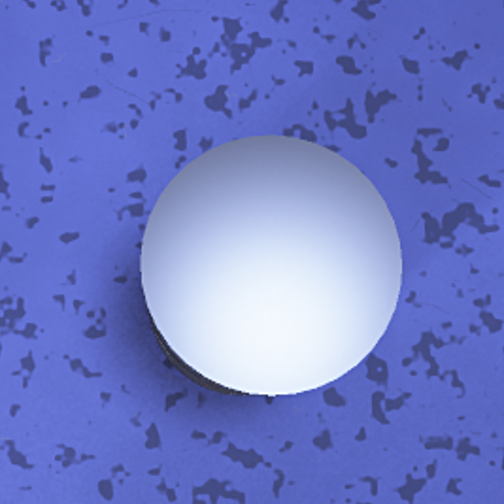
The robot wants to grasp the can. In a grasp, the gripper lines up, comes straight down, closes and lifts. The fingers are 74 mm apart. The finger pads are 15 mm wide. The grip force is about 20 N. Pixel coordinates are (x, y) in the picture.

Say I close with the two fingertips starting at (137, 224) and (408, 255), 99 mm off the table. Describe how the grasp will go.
It's held firmly, and lifts cleanly.
